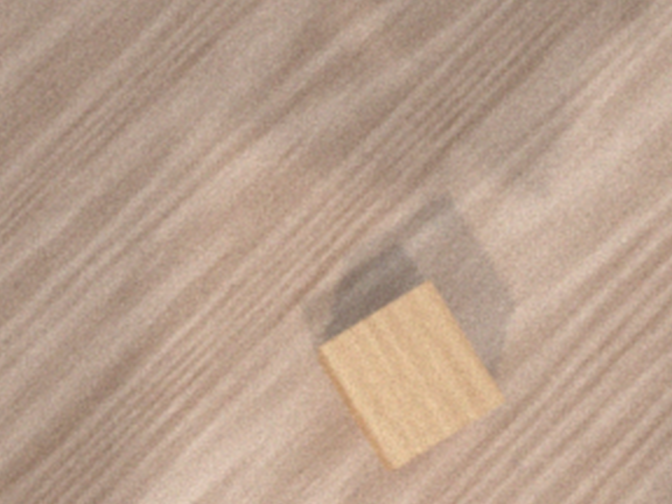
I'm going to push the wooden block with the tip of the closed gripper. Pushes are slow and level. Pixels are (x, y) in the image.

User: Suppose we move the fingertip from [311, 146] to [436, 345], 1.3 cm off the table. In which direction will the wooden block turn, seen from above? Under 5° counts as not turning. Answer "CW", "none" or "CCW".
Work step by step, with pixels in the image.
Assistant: In the image, it goes mostly down.
The center of mass is at [406, 380].
The push's line passes right of the center of mass.
Pushing down, right of the center of mass, turns it clockwise.
Answer: CW
